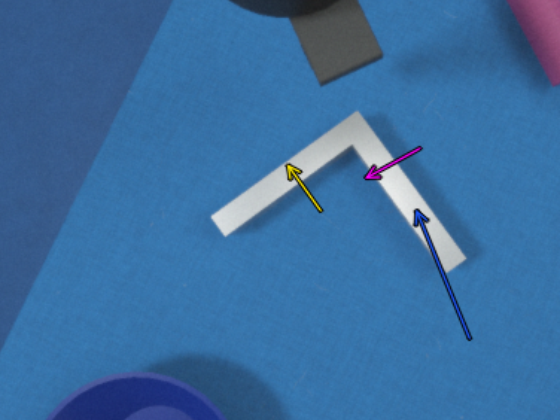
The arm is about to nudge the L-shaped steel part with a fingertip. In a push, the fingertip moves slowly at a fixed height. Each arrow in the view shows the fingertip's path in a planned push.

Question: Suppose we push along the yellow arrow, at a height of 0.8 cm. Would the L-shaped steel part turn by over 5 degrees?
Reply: Yes
